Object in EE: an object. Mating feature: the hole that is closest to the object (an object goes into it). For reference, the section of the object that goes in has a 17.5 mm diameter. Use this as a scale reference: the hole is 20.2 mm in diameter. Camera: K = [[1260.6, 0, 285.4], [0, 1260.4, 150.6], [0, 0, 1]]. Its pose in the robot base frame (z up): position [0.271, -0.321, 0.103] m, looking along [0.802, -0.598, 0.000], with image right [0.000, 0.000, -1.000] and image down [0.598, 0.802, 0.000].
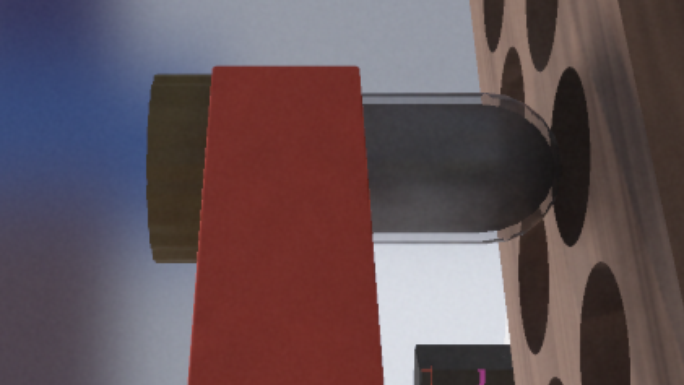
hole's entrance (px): (568, 156)
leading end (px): (559, 168)
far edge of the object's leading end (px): (555, 168)
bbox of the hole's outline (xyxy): [549, 66, 590, 246]
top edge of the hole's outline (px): (568, 67)
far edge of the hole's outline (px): (549, 157)
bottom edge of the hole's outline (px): (568, 246)
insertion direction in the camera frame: [1.00, 0.00, 0.00]
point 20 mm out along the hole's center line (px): (390, 156)
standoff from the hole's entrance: 0.2 mm
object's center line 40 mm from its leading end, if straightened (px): (212, 168)
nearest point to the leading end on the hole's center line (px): (567, 156)
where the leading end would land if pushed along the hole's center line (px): (560, 168)
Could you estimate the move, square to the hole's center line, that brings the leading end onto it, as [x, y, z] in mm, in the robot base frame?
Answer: [-4.3, 1.5, 0.0]
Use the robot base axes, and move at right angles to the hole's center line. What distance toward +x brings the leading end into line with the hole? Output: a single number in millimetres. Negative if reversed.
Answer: -4.3
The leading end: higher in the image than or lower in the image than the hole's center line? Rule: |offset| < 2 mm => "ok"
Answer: ok
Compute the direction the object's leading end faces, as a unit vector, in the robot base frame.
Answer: [0.00, 0.00, -1.00]
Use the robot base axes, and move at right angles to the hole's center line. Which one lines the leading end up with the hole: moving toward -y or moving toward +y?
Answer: +y
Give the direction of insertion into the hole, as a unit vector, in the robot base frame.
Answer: [0.00, 0.00, -1.00]
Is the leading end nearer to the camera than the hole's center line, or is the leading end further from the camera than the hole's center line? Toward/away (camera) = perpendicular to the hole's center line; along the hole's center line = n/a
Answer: further
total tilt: 0°
